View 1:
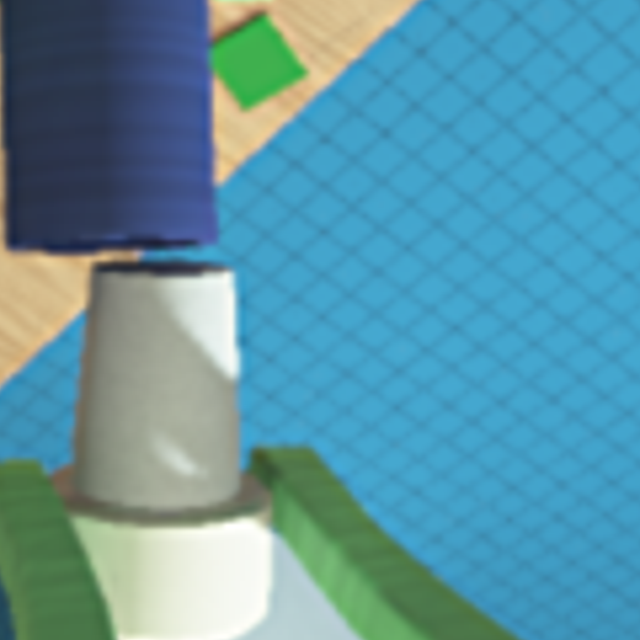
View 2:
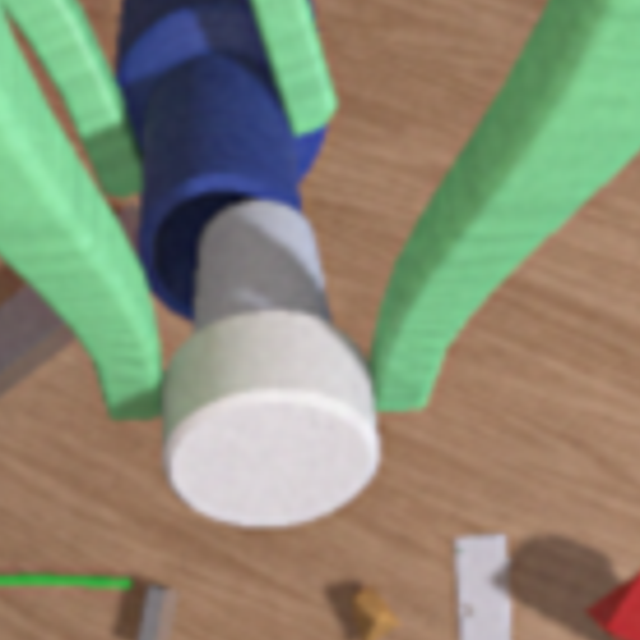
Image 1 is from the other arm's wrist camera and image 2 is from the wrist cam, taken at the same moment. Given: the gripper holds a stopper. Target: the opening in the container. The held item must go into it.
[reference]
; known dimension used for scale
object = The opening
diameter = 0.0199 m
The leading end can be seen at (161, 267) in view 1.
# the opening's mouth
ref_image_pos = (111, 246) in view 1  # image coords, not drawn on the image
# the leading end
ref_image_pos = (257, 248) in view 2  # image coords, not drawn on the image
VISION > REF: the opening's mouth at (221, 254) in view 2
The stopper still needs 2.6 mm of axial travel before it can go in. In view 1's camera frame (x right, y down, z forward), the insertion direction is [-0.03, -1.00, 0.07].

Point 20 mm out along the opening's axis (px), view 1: (116, 423)
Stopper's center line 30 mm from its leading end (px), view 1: (153, 524)
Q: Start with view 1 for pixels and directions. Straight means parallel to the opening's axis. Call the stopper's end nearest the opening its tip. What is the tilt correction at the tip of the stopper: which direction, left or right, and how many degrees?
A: Left, 4°
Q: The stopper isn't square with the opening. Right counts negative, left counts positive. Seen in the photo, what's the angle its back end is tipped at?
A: 4°
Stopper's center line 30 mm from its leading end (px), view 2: (267, 410)
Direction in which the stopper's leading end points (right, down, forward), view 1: [0.02, -0.99, -0.13]
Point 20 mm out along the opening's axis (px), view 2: (222, 334)
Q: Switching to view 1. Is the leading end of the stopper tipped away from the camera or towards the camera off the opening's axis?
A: Towards
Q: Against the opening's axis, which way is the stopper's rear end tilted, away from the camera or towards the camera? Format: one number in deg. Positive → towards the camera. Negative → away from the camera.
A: -11
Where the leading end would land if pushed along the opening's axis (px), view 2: (256, 238)
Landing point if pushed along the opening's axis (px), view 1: (160, 244)
